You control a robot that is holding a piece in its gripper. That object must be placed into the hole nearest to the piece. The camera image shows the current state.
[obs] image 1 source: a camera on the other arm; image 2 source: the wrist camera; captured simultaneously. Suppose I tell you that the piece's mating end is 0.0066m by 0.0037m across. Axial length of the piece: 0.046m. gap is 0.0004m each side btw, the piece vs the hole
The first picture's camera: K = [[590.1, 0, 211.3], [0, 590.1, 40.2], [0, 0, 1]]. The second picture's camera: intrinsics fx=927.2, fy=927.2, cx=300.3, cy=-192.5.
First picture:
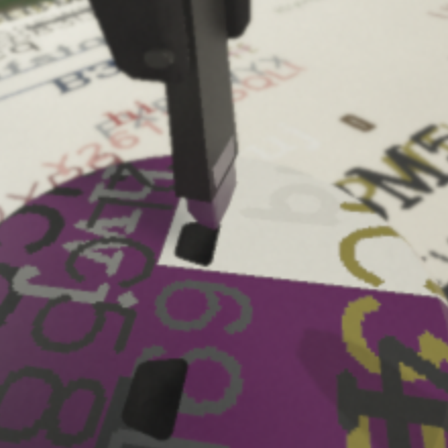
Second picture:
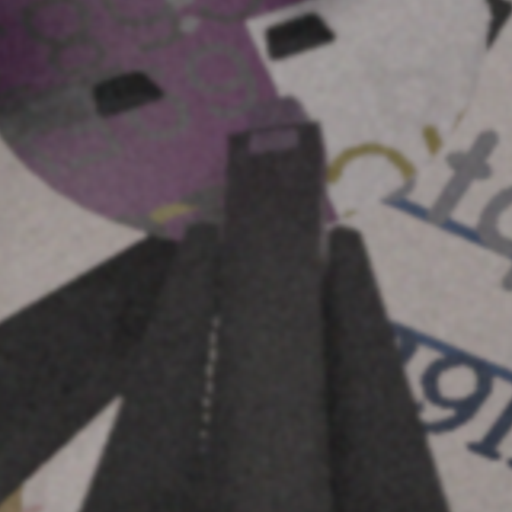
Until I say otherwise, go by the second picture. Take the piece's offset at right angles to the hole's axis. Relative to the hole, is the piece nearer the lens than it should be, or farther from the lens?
Farther
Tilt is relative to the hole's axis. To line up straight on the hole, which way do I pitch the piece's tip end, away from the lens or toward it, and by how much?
Toward the lens, 3°
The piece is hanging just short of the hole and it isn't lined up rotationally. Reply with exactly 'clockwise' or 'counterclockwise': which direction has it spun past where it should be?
clockwise
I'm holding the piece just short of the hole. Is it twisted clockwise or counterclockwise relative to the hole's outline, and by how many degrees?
Clockwise, 10 degrees.
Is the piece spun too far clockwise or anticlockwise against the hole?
clockwise
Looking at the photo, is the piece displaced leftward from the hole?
Yes
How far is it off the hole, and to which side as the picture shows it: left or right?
2 mm to the left
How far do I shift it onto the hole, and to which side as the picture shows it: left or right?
2 mm to the right
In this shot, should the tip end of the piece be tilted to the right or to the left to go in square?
It should be tilted to the left.
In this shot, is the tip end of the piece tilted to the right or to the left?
It's tilted to the right.
